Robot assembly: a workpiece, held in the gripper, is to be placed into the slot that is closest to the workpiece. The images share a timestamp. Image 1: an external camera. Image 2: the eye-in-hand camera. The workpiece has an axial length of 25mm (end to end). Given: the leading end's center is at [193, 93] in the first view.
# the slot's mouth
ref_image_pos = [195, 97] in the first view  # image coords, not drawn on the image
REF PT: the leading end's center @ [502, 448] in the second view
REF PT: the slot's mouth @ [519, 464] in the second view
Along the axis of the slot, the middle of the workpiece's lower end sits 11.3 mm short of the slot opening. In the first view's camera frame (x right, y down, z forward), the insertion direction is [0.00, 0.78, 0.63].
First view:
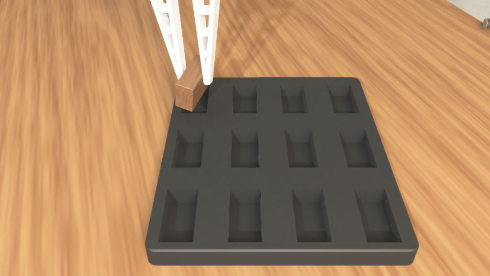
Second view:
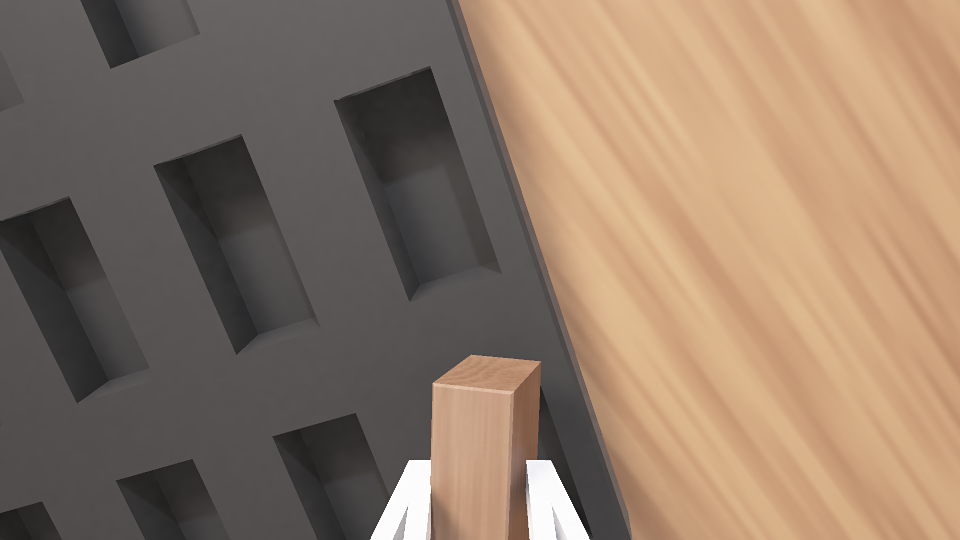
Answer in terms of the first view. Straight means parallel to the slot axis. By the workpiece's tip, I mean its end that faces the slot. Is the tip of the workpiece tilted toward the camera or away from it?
away

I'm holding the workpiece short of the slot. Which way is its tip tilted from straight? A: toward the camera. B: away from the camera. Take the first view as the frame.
B

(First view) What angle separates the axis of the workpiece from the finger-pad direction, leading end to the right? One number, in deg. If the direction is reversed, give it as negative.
-16

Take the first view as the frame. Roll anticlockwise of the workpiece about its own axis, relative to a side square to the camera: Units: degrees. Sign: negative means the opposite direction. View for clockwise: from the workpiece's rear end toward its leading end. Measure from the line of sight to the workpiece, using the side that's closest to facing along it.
-22

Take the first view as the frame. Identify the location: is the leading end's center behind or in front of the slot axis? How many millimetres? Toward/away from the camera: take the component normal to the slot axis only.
In front, 10.1 mm

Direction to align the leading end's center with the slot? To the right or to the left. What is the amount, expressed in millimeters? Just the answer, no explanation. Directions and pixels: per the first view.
Right, 1.8 mm

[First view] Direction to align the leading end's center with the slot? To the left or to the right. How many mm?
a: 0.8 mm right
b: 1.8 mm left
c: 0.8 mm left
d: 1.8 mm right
d

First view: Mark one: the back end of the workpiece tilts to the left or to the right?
right

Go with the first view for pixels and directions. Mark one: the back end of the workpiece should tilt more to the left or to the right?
left

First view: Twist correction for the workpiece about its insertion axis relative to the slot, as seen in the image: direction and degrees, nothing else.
counterclockwise 19°

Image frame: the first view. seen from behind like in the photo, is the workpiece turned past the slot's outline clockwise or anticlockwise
clockwise

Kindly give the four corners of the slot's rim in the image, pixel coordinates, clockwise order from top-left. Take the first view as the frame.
[186, 83], [209, 83], [206, 113], [180, 113]

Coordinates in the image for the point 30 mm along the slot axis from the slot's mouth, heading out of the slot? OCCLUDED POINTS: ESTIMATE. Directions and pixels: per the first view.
[193, 67]

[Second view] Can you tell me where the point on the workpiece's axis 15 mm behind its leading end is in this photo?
[483, 474]

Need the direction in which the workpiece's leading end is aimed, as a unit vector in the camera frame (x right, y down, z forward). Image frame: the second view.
[0.27, -0.10, 0.96]

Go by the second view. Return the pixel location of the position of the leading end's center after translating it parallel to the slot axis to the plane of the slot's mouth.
[506, 423]

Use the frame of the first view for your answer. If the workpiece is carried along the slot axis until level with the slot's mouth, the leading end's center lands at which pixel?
[194, 104]

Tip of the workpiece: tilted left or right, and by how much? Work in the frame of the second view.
Right by 11°

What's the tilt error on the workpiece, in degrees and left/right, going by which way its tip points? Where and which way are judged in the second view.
11° right
